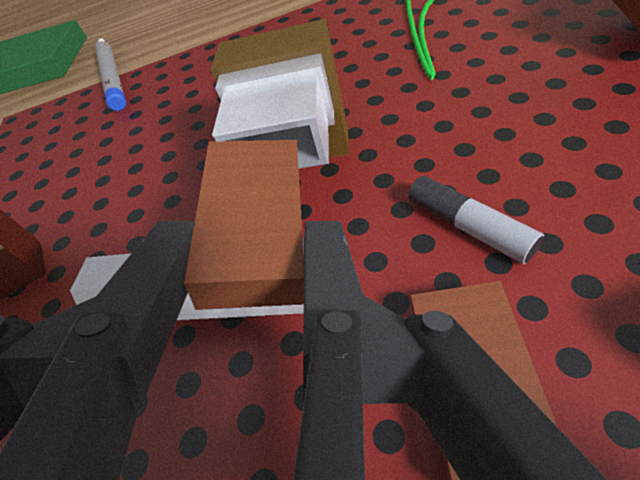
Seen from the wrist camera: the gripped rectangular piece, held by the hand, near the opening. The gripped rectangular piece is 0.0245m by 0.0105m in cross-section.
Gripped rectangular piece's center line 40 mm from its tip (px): (249, 266)
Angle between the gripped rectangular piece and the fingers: 19°
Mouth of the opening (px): (272, 150)
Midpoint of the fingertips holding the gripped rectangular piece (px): (251, 242)
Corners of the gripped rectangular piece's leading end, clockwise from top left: (208, 141), (296, 139), (297, 168), (215, 171)
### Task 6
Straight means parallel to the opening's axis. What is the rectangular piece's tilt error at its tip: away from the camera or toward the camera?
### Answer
The tip is off by 3° away from the camera.
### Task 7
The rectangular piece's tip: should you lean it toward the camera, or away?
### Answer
toward
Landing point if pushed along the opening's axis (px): (258, 132)
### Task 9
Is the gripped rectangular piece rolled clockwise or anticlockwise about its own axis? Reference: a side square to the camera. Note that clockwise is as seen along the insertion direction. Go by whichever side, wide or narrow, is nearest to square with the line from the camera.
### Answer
Anticlockwise
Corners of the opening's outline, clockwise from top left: (222, 140), (309, 124), (319, 159), (239, 173)
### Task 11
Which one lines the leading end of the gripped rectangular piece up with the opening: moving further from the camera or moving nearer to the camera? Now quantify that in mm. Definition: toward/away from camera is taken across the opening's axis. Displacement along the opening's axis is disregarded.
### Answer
Further, 6 mm
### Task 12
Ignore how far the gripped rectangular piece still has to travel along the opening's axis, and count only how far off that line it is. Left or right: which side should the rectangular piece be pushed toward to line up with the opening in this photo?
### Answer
right
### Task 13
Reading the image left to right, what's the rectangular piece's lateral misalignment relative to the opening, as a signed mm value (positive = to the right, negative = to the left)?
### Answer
-5 mm
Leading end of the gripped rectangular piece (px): (255, 155)
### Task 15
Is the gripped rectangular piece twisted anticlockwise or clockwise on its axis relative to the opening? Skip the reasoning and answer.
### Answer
Clockwise
